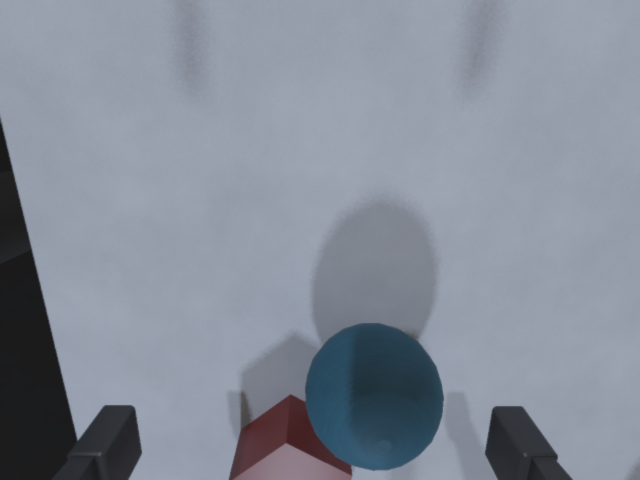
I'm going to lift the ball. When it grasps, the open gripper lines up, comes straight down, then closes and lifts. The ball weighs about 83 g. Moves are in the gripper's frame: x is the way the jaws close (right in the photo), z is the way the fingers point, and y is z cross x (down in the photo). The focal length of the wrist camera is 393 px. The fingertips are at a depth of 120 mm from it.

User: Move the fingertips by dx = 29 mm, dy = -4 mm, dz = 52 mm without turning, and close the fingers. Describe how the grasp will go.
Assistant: A finger catches its edge, and pushes it aside.
